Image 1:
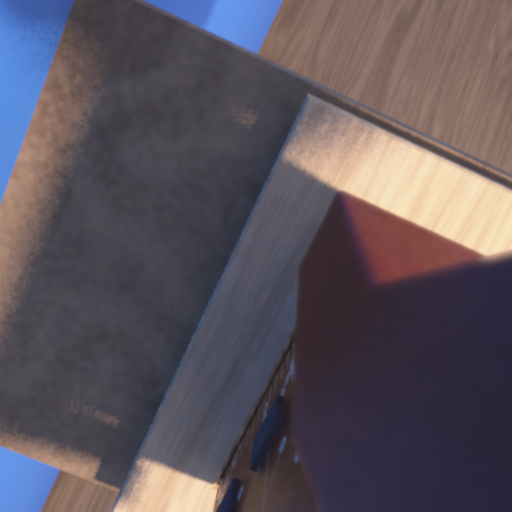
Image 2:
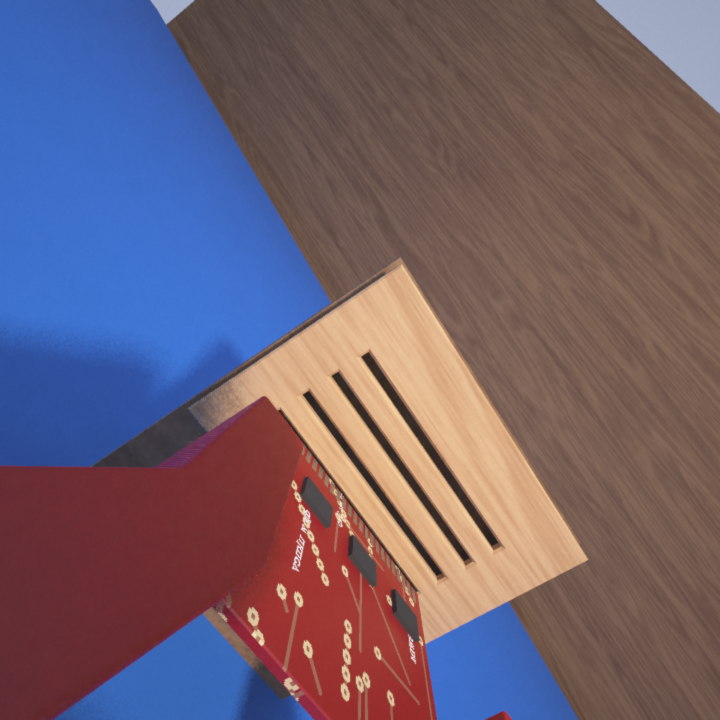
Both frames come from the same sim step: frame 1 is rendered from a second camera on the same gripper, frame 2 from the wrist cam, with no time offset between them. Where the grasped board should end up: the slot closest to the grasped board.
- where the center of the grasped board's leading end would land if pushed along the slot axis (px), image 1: [291, 357]
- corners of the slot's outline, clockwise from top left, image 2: [272, 416], [280, 411], [417, 592], [410, 596]
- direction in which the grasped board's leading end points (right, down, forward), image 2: [0.01, -0.24, 0.97]
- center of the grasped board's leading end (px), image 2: [349, 509]
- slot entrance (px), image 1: [290, 357]
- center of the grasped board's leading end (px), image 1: [291, 357]
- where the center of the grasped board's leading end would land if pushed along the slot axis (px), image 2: [349, 508]
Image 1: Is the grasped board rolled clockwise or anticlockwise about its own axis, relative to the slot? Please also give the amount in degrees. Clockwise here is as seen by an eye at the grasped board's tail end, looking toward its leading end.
0 degrees
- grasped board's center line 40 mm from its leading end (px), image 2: [336, 717]
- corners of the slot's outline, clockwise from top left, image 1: [362, 205], [375, 211], [227, 490], [216, 485]
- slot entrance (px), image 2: [348, 509]
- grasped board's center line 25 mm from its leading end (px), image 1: [282, 497]
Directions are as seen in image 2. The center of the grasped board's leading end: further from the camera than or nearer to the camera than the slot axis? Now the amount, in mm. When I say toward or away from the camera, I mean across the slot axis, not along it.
nearer, 0.1 mm
